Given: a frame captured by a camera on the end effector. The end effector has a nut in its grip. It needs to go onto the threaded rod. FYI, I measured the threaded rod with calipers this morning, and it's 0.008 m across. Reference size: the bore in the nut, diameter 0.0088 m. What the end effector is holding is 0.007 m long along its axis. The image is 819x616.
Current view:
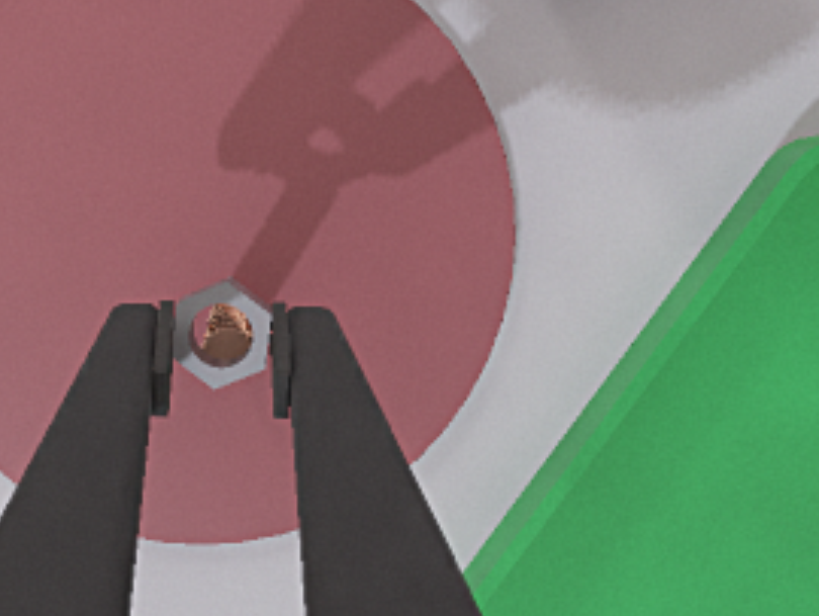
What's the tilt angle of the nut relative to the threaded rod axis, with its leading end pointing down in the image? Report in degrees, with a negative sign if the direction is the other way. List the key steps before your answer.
Leading end at (224, 328)
10 mm back along its center line: (218, 339)
If it were straight, that would be at (222, 341)
The difference has a component of 1.4 px up in the image
At about 7.43 px/mm, that's 1.4 / 7.43 = 0.2 mm
Its tail end leans asin(0.2 / 10) = 1° that way, so its leading end points down in the image
Final answer: 1

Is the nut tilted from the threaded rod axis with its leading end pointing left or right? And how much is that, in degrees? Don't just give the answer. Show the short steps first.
Leading end at (224, 328)
10 mm back along its center line: (218, 339)
If it were straight, that would be at (222, 341)
The difference has a component of 3.4 px left
At about 7.55 px/mm, that's 3.4 / 7.55 = 0.5 mm
Its tail end leans asin(0.5 / 10) = 3° that way, so its leading end points right
Final answer: right, 3°

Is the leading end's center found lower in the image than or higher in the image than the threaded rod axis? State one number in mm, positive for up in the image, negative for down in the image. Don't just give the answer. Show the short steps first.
Leading end at (224, 328), threaded rod at (228, 354)
Gap along the axis ≈ 1.9 mm
Pushed straight on, it lands at (225, 325)
Its miss has a component of 29.0 px up in the image
Scale that way ≈ 6.99 px/mm
Offset = 29.0 / 6.99 = 4.1 mm
Final answer: 4.1
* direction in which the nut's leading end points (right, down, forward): [0.08, -0.15, 0.99]
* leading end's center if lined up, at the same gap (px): (228, 357)
